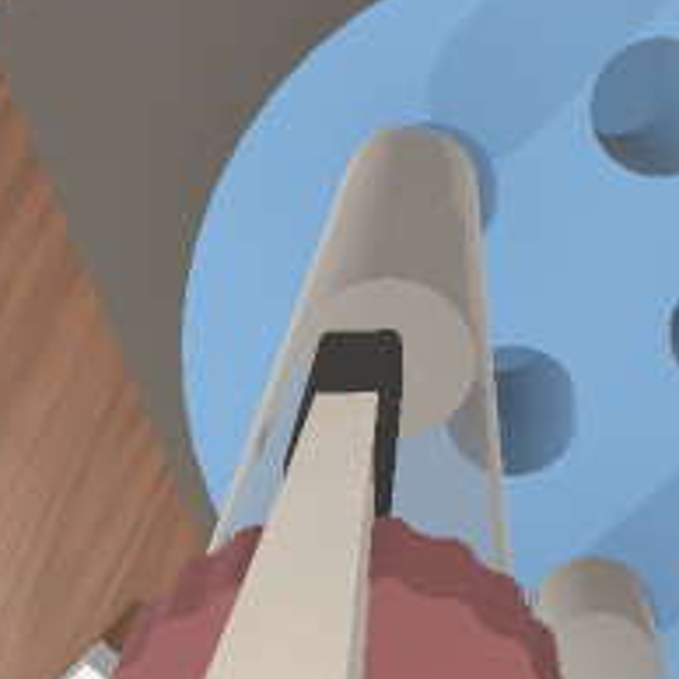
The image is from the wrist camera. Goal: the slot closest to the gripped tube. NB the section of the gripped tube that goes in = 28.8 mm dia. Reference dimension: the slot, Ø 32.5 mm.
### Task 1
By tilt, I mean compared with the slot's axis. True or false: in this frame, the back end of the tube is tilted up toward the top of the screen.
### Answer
False
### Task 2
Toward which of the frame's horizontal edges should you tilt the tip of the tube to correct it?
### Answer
Toward the bottom edge
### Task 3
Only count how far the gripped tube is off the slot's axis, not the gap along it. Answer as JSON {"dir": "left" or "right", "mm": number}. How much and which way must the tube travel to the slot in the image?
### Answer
{"dir": "right", "mm": 3.6}
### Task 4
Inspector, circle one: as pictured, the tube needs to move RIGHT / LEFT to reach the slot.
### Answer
Right
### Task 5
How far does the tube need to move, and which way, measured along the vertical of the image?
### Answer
4.1 mm toward the bottom
